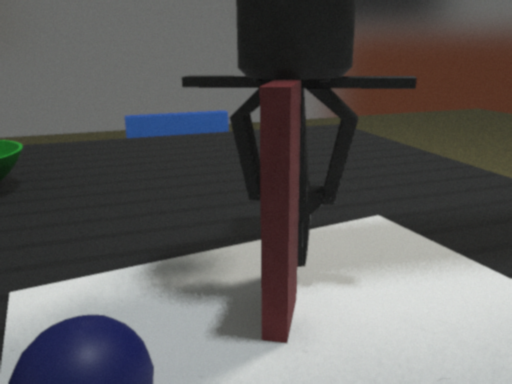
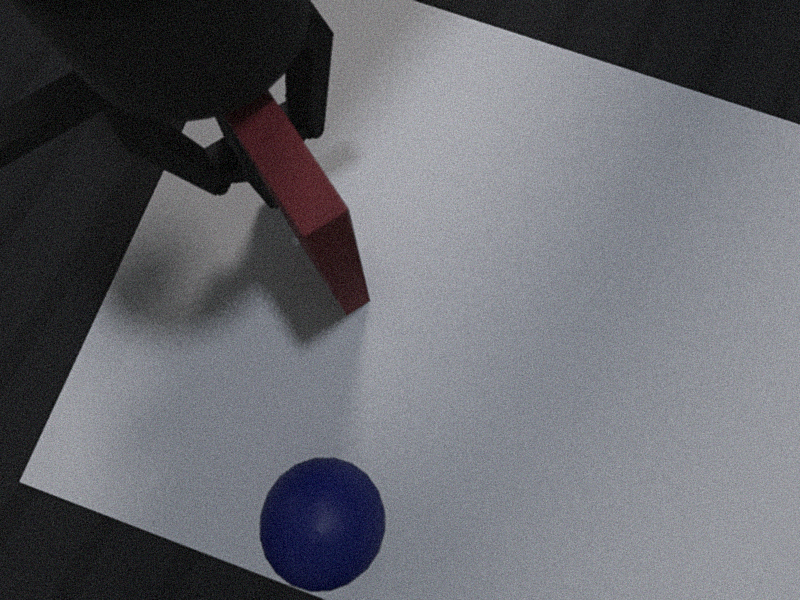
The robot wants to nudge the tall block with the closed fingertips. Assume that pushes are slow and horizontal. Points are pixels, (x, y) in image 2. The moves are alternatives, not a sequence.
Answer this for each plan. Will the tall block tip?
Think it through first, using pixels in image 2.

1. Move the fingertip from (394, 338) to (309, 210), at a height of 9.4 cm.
Center of mass: (316, 232)
The push is 9.4 cm up, and the edge of the base is 2.0 cm past the center of mass.
Tipping takes table friction over about 0.2, and most tables have more.
Answer: Yes

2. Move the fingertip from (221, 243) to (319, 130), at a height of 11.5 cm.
Center of mass: (316, 232)
The push is 11.5 cm up, and the edge of the base is 0.7 cm past the center of mass.
Tipping takes table friction over about 0.1, and most tables have more.
Answer: Yes
